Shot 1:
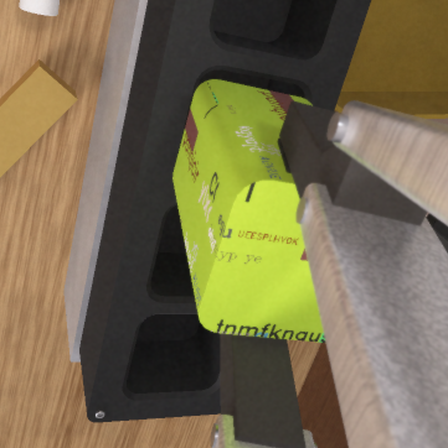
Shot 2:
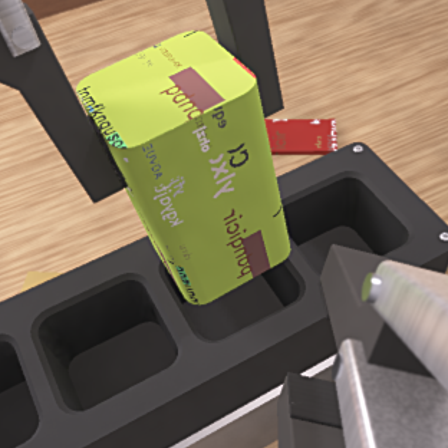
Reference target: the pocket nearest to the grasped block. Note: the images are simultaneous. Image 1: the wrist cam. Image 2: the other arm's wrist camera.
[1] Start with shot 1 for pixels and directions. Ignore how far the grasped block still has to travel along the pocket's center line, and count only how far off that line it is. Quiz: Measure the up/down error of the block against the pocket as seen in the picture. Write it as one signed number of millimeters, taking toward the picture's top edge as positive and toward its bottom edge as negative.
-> +1 mm
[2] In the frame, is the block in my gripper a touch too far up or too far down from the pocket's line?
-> up
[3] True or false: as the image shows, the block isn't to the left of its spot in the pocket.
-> False
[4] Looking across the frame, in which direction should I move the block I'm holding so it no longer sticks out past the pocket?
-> To the right.
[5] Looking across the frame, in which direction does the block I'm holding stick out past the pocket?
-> To the left.
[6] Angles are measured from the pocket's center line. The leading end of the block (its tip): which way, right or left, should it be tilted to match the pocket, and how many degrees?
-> Left, 8.6°
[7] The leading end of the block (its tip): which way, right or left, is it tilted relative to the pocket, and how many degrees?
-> Right, 8.6°
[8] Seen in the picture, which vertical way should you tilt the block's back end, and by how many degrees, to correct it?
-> Up, 2.6°
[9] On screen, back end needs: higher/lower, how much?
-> Higher, 2.6°
